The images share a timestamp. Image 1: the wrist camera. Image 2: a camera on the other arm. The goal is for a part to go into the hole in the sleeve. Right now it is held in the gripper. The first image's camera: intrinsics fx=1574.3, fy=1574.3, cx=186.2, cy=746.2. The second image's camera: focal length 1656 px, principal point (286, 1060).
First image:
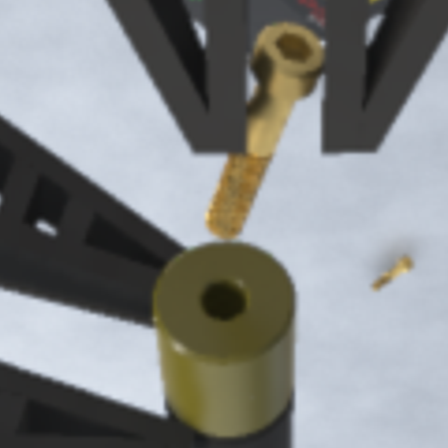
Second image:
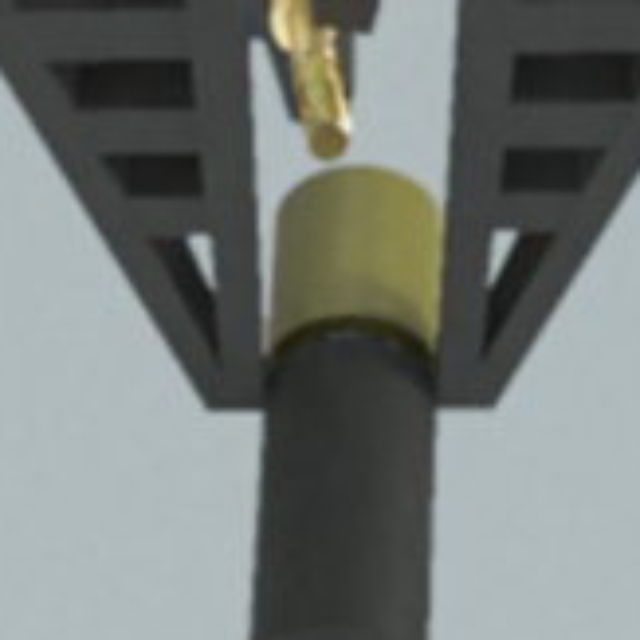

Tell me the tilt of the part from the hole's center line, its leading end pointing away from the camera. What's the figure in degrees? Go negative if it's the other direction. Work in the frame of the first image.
-4
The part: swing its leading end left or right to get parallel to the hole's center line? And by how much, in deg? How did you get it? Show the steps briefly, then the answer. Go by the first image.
Leading end at (223, 224)
10 mm back along its center line: (262, 126)
If it were straight, that would be at (218, 132)
The difference has a component of 44.1 px right
At about 14.74 px/mm, that's 44.1 / 14.74 = 3.0 mm
Its tail end leans asin(3.0 / 10) = 17° that way, so its leading end points left
Final answer: right, 17 degrees
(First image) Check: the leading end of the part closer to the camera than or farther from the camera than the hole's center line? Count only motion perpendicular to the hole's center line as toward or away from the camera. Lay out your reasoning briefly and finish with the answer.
The first image: leading end at (223, 224), hole at (224, 298)
The second image: leading end at (328, 142), hole at (358, 224)
Let g be the gap along the axis, d the offset away from the first image's camera, and s the offset to the right in the first image
s ≈ 0.2 mm
In the first image it looks 5.3 mm out along the axis: 0.56 g + 0.83 d = 5.3
In the second image it looks -2.3 mm across the axis (right is positive): -0.96 d - 0.27 s = -2.3
Solving: g = 6.0 mm, d = 2.3 mm
Final answer: farther
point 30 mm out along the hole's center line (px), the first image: (209, 4)
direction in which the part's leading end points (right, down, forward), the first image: [-0.25, 0.37, 0.89]
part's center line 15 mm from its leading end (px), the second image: (305, 18)
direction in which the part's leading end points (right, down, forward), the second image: [0.10, 0.86, -0.50]
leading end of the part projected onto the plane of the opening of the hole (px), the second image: (324, 218)
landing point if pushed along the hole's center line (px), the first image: (225, 273)
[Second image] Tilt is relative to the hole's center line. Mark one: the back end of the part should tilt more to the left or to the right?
right
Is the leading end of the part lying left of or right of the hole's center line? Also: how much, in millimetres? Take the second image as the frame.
left, 2.3 mm
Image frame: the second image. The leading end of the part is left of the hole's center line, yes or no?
yes
